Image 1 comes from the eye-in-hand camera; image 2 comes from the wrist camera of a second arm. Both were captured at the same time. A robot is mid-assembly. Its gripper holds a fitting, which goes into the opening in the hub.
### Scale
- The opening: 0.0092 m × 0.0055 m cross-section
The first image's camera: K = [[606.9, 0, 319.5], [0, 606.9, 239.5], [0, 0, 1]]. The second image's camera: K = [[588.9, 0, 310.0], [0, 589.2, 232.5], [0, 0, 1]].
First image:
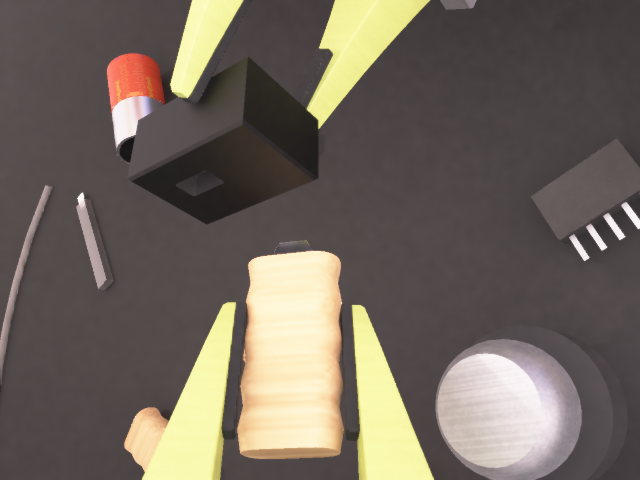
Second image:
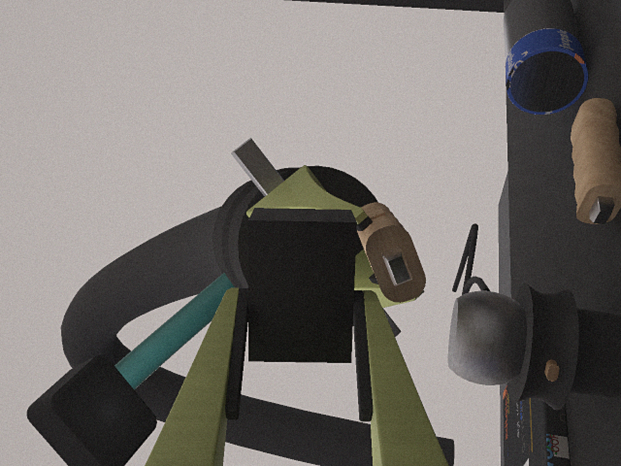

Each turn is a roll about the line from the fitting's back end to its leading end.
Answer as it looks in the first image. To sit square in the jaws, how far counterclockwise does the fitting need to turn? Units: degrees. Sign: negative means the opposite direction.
-15

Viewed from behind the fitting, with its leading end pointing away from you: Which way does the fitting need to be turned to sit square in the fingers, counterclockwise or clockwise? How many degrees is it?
15° clockwise

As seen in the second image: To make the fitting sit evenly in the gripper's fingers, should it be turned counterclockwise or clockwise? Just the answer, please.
counterclockwise

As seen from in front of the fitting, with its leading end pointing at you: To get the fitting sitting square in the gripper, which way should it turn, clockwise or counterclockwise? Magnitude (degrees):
15° counterclockwise
